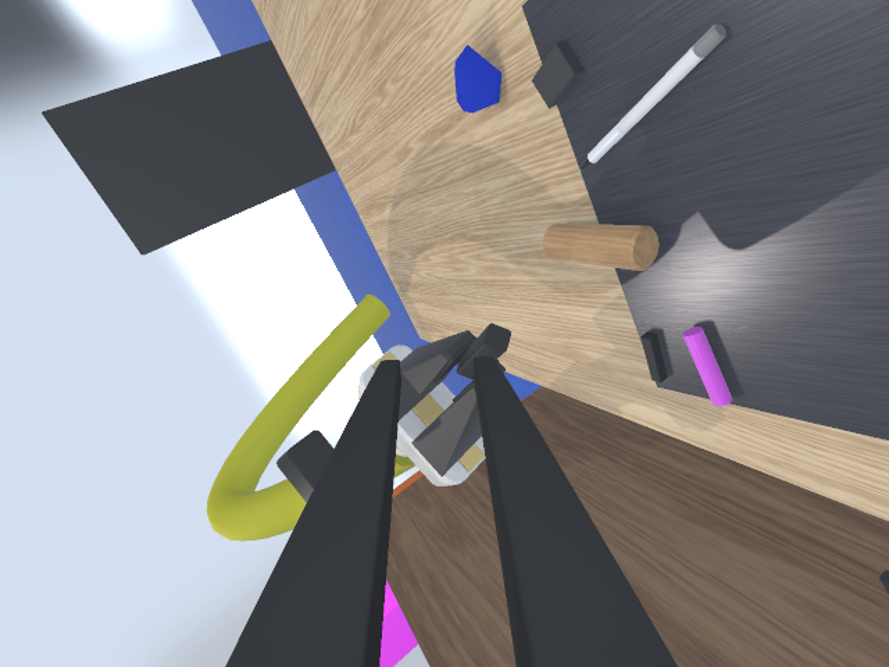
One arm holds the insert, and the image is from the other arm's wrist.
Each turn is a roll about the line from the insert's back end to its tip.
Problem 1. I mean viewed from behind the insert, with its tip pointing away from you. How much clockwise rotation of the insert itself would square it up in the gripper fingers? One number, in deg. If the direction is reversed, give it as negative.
-28
